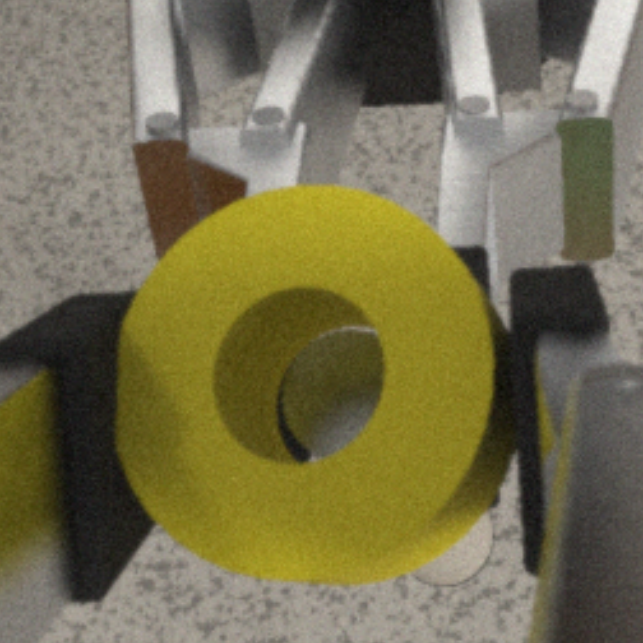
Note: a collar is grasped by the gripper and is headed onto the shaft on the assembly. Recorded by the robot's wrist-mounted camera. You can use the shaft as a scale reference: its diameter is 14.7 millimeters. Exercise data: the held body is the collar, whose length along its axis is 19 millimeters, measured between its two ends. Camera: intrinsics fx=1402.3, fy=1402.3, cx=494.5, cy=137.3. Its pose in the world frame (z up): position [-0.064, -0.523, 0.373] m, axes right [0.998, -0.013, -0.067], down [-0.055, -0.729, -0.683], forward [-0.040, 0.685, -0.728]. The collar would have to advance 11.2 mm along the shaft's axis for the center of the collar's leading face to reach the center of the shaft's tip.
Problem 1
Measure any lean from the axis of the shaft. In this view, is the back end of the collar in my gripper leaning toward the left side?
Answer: Yes

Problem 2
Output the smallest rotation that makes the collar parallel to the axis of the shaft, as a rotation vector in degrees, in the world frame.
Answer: [-2, 6, 3]

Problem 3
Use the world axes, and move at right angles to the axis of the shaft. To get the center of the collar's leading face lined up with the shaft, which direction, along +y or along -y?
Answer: +y

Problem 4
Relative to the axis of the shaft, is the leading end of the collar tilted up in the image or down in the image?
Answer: up

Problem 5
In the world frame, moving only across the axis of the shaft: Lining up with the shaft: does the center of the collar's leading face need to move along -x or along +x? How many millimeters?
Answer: -x, 1.8 mm

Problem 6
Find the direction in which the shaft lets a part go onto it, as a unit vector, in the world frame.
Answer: [-0.02, 0.37, -0.93]

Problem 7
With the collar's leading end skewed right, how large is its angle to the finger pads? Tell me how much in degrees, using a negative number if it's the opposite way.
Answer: 7

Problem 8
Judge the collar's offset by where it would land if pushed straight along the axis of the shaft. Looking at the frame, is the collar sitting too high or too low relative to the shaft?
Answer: Too low

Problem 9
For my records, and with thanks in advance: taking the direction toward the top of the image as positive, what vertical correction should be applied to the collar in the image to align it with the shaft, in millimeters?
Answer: +3.2 mm

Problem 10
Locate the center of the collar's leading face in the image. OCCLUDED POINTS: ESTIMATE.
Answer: (351, 404)

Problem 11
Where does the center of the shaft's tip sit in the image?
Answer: (348, 394)

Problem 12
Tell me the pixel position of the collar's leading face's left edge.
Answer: (185, 408)

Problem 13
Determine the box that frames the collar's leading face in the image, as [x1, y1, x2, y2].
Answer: [186, 236, 522, 585]

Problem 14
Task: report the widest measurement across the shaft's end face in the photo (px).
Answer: 135 px

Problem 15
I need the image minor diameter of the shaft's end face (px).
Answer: 128 px

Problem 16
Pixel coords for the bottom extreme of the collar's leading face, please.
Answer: (346, 585)

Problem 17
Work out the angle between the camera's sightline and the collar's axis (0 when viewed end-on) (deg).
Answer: 17 degrees

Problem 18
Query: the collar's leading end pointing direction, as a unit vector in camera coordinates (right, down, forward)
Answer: [0.16, 0.32, 0.93]

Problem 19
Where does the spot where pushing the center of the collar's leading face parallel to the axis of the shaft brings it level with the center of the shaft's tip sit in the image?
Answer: (364, 423)

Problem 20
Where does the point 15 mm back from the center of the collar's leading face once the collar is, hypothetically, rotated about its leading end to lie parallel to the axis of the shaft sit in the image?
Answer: (329, 373)

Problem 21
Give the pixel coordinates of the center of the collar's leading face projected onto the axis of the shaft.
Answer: (333, 373)
